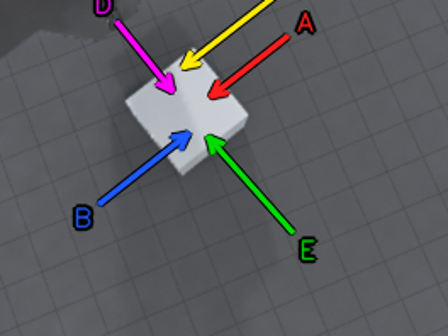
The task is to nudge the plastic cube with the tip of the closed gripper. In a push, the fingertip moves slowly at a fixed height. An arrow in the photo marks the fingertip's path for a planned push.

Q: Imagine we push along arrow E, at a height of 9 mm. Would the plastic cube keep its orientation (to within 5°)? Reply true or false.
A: true
